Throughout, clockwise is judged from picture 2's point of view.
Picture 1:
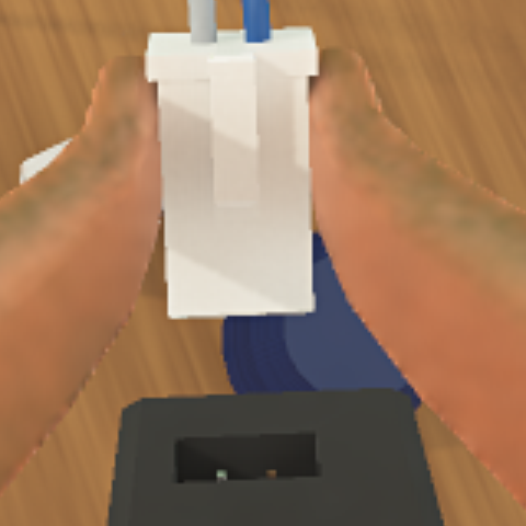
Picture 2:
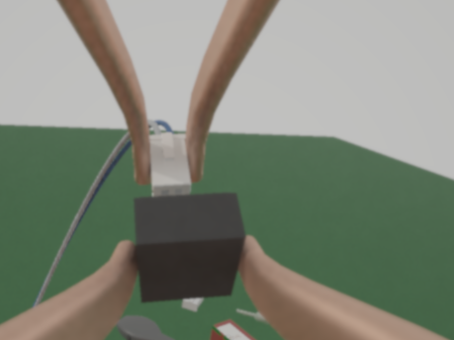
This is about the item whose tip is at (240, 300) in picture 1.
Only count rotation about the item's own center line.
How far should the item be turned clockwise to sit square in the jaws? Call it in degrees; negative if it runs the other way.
0
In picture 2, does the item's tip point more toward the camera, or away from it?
toward
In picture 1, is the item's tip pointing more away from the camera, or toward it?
away
